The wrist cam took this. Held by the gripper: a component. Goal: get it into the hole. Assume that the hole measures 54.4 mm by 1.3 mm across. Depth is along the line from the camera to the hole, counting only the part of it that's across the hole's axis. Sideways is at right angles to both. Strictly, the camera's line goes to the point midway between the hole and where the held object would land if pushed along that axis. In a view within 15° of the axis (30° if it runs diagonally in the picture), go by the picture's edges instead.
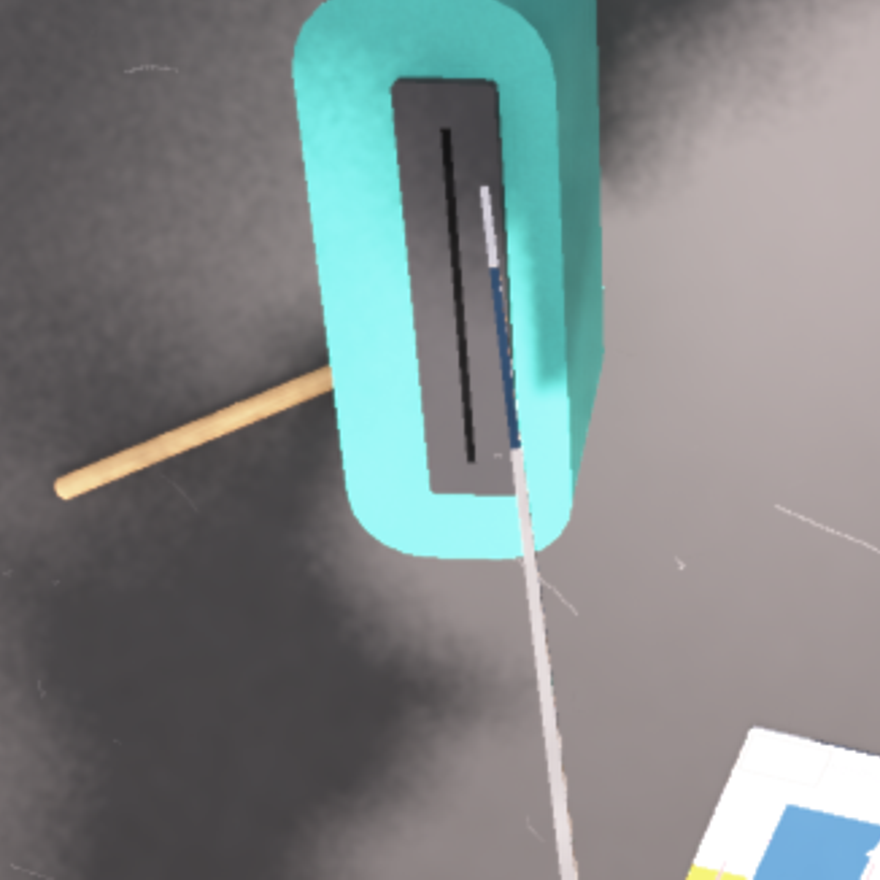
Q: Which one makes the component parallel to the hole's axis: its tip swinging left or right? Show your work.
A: Tip at (507, 359)
50 mm back along its center line: (551, 718)
If it were straight, that would be at (402, 647)
The difference has a component of 170.7 px right
At about 10.87 px/mm, that's 170.7 / 10.87 = 15.7 mm
Its back end leans asin(15.7 / 50) = 18° that way, so its tip points left
Answer: right
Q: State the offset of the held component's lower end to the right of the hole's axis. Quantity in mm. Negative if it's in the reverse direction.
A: 8.6
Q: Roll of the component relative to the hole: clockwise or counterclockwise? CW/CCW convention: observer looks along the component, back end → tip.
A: counterclockwise
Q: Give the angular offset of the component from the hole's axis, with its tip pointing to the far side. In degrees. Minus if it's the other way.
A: -7
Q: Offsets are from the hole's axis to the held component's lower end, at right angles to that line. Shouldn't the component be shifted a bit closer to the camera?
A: No
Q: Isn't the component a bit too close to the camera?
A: Yes
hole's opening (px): (459, 306)
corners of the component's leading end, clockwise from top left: (481, 196), (489, 195), (528, 491), (521, 493)
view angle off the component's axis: 43 deg
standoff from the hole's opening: 22.2 mm
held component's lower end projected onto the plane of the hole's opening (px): (536, 279)
